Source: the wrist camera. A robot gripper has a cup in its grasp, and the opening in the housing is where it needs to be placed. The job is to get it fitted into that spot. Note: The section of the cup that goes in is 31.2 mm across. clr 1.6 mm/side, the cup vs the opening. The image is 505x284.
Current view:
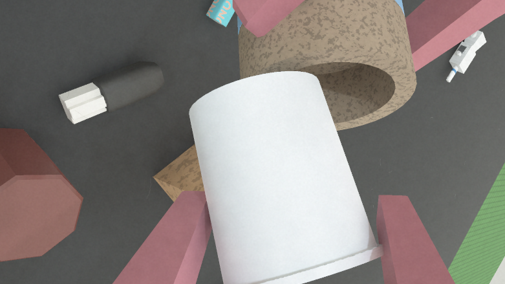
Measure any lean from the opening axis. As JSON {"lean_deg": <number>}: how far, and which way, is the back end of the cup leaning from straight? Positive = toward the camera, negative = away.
{"lean_deg": -10}
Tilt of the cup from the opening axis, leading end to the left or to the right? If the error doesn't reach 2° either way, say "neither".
left
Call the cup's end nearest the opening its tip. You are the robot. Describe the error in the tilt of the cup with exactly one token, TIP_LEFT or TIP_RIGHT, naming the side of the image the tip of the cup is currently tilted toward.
TIP_LEFT
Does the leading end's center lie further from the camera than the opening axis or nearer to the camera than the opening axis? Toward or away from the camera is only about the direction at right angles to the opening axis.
nearer
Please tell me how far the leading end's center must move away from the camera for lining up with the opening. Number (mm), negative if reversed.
10.0
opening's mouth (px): (328, 97)
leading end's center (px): (255, 100)
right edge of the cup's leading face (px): (318, 82)
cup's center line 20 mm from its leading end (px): (277, 180)
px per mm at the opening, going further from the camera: 1.8
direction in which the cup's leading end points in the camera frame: [-0.28, -0.95, 0.16]
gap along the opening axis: 4.1 mm
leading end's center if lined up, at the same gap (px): (330, 111)
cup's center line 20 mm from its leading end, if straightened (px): (260, 180)
